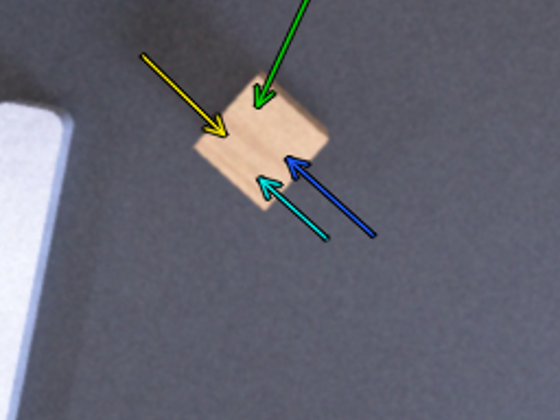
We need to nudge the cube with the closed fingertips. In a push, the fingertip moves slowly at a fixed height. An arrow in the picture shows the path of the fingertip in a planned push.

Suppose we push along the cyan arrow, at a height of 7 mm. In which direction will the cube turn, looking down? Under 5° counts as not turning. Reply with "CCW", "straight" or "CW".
CW
